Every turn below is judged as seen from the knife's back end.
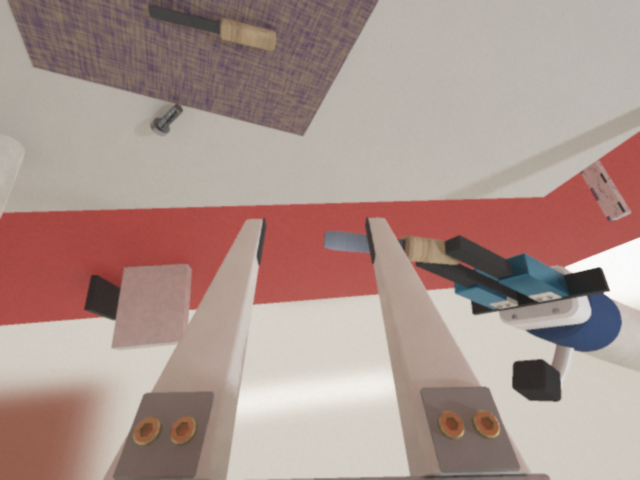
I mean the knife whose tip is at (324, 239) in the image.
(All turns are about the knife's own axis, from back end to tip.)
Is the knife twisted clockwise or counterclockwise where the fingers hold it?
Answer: counterclockwise

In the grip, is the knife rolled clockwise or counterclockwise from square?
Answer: counterclockwise
